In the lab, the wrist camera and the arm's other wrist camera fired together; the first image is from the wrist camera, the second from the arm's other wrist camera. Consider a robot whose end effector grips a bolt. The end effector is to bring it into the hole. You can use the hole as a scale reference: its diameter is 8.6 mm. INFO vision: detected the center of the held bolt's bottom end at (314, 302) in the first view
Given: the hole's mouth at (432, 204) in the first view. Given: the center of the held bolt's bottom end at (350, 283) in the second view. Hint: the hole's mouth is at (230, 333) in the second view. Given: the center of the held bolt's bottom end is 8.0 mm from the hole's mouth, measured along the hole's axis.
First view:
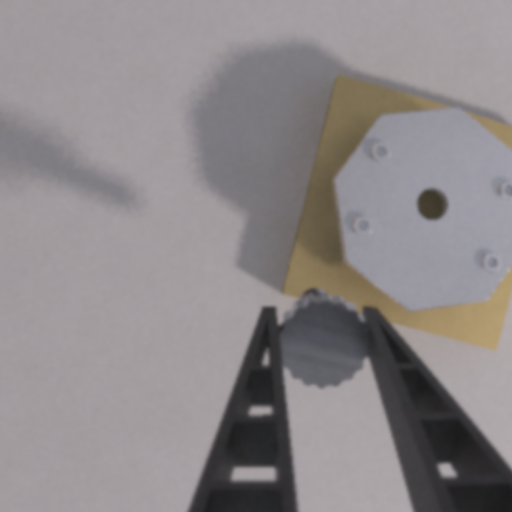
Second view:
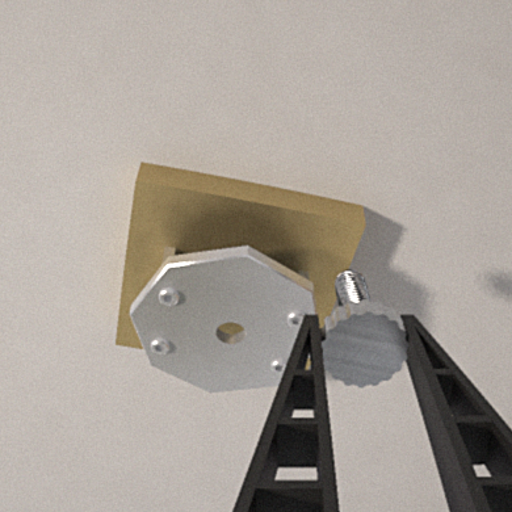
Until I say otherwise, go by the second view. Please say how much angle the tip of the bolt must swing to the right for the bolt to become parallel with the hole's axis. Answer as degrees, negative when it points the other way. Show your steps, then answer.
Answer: Tip at (350, 283)
30 mm back along its center line: (364, 347)
If it were straight, that would be at (360, 371)
The difference has a component of 2.4 px to the right
At about 4.56 px/mm, that's 2.4 / 4.56 = 0.5 mm
Its back end leans asin(0.5 / 30) = 1° that way, so its tip points to the left
Answer: 1
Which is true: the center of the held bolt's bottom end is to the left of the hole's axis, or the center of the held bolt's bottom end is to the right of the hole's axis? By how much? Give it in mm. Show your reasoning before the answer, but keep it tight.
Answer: Tip at (350, 283), hole at (230, 333)
Gap along the axis ≈ 8.0 mm
Pushed straight in, it lands at (347, 263)
Its miss has a component of 118.1 px to the right
Scale that way ≈ 3.7 px/mm
Offset = 118.1 / 3.7 = 31.9 mm
Answer: Right, 31.9 mm
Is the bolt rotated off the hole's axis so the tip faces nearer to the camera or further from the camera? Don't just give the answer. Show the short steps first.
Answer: If it were straight, the bolt would be seen about 41° from end-on
It's seen about 28° from end-on
Its back end leans 41 - 28 = 13° nearer to the camera, so its tip points further from the camera
Answer: Further
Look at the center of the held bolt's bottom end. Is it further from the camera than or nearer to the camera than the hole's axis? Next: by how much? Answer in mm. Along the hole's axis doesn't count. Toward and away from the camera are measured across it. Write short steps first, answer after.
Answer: The second view: tip at (350, 283), hole at (230, 333)
The first view: tip at (314, 302), hole at (432, 204)
Let g be the gap along the axis, d the offset away from the second view's camera, and s the offset to the right in the second view
s ≈ 31.9 mm
In the second view it looks -14.5 mm out along the axis: 0.7 g + 0.71 d - 0.08 s = -14.5
In the first view it looks 13.5 mm across the axis (down is positive): -0.95 d - 0.31 s = 13.5
Solving: g = 7.9 mm, d = -24.6 mm
Answer: Nearer, 24.6 mm
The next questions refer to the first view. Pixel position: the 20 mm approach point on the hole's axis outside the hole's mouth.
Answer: (453, 197)
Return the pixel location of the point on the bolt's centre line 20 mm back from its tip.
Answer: (320, 327)
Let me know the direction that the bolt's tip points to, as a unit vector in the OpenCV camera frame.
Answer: [0.04, -0.33, 0.94]
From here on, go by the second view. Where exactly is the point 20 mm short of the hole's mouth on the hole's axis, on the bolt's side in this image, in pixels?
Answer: (227, 386)
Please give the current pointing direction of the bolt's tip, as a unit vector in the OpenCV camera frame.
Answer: [-0.01, -0.54, 0.84]
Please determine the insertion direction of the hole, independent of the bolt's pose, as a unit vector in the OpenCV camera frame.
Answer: [0.00, -0.72, 0.69]
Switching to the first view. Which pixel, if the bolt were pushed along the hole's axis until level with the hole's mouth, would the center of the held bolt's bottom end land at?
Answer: (311, 300)
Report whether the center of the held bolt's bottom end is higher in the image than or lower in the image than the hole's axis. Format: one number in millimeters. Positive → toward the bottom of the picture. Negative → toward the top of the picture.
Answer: 25.3
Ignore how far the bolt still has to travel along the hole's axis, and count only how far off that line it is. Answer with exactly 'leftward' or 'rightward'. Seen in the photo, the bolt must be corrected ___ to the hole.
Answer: rightward
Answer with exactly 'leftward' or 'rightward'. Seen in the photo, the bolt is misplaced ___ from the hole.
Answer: leftward
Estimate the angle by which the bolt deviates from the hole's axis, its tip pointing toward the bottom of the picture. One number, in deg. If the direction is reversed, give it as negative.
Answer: -13
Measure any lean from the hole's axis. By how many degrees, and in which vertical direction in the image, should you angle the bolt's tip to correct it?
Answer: 13° down
